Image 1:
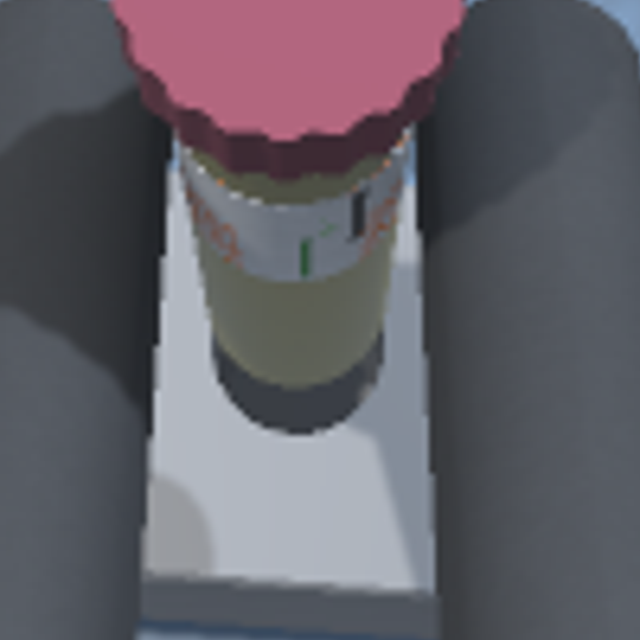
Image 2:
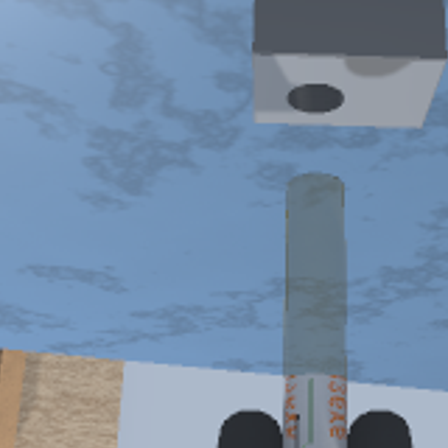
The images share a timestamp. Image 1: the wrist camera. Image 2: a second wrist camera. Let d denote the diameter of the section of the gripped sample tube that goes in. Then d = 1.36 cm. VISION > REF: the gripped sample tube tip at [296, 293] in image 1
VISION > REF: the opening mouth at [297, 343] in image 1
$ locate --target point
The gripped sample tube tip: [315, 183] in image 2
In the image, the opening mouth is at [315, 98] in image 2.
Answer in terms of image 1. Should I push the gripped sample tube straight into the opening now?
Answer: Yes. It's lined up and straight, so guide it straight in.
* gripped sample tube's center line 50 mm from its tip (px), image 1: [293, 154]
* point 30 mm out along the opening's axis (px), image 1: [296, 280]
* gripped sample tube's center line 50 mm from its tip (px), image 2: [315, 396]
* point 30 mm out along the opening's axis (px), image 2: [315, 211]
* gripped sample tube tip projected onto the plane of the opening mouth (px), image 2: [315, 99]
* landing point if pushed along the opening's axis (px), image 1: [297, 340]
